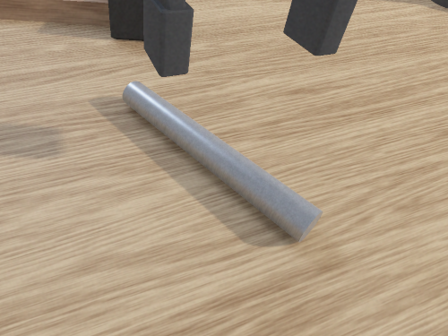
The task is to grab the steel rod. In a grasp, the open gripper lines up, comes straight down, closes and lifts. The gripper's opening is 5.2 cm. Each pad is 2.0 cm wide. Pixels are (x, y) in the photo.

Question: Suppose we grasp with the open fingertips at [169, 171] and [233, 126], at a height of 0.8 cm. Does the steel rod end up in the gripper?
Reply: Yes.
